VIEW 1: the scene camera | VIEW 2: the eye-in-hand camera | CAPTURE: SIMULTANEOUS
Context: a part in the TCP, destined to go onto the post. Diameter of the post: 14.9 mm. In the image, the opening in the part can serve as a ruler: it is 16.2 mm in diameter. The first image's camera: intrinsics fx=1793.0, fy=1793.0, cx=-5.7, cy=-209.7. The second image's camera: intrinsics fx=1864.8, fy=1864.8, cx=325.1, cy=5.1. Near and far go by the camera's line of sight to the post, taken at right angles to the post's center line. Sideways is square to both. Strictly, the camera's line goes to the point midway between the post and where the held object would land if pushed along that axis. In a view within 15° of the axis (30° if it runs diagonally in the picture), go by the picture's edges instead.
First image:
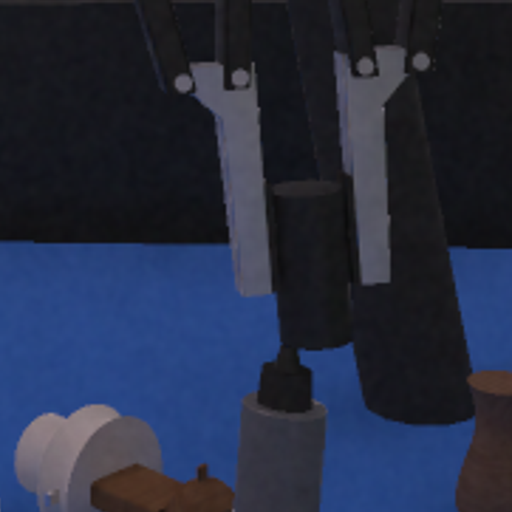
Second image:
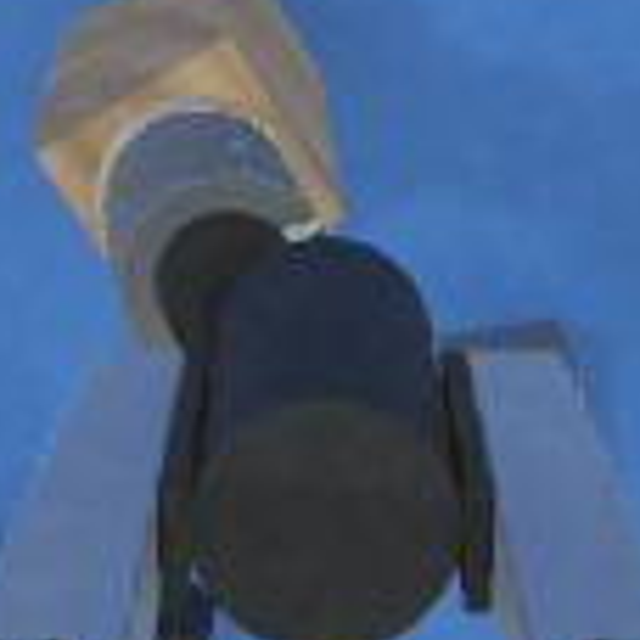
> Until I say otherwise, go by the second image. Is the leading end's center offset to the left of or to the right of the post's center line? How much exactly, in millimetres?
right, 6.7 mm
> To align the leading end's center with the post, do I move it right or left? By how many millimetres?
left, 6.7 mm
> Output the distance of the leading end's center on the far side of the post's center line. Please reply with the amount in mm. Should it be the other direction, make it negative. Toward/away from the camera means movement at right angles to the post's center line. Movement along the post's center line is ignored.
2.9
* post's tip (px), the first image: (289, 345)
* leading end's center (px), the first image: (317, 339)
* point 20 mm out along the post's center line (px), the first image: (295, 270)
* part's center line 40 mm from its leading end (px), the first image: (304, 189)
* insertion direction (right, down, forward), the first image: [-0.08, 1.00, -0.03]
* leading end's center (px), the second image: (325, 337)
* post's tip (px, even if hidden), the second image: (244, 331)
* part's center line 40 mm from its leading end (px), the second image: (325, 527)
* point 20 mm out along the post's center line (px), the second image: (273, 412)
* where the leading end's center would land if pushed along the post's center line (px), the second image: (321, 329)
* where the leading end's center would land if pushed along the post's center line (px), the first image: (316, 347)
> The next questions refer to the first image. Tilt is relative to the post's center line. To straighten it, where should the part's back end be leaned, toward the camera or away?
It should be leaned away from the camera.
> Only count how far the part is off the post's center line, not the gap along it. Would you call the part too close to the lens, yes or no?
No
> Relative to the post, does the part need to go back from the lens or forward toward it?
Forward toward the lens, 1.7 mm.
